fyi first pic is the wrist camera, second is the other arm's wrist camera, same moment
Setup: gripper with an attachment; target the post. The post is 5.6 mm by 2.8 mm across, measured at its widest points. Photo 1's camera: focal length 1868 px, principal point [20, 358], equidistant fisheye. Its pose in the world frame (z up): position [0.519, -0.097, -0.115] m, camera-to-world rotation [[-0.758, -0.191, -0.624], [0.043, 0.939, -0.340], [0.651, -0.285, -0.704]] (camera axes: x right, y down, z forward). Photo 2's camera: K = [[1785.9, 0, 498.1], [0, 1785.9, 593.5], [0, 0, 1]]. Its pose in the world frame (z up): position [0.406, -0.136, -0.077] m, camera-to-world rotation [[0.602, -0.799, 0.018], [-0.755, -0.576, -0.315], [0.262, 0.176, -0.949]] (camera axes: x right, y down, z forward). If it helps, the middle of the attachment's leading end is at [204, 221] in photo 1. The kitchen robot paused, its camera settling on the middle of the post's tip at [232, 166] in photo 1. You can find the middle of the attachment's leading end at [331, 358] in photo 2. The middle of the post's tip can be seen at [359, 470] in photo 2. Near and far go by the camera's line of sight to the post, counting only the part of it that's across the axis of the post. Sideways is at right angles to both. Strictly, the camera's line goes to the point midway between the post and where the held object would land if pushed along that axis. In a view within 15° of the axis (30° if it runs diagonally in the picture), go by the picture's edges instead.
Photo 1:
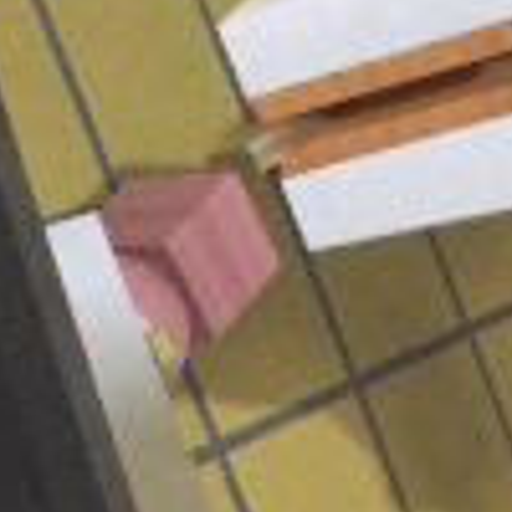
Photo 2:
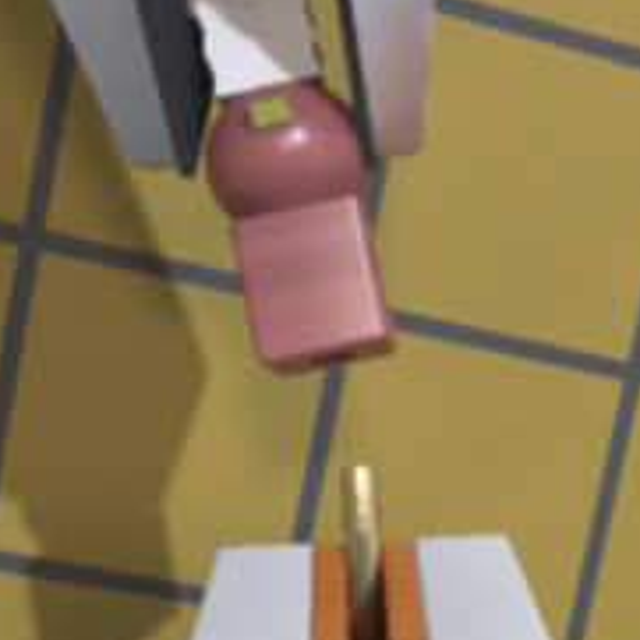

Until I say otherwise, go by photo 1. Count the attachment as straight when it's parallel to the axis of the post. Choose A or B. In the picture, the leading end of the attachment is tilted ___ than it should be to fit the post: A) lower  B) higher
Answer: B

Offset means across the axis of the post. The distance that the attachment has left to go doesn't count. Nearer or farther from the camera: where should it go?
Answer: farther

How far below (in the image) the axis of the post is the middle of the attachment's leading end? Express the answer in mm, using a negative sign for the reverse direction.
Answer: 2

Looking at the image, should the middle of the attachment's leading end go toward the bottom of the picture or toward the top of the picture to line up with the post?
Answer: Up

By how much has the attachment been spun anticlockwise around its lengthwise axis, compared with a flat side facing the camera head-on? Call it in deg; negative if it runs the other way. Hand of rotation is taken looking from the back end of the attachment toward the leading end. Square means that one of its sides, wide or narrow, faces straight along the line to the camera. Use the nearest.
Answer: -31
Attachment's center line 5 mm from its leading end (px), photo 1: [170, 257]
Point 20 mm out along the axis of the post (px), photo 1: [81, 272]
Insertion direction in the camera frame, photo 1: [0.66, -0.48, 0.57]
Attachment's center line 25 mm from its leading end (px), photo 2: [259, 25]
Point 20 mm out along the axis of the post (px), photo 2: [346, 205]
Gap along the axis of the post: 8 mm
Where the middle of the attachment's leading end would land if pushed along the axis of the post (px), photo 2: [337, 469]
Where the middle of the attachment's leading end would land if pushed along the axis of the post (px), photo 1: [262, 179]

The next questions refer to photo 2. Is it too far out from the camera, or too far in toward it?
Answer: Too far in toward the camera, 3 mm.

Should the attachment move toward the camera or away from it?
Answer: away
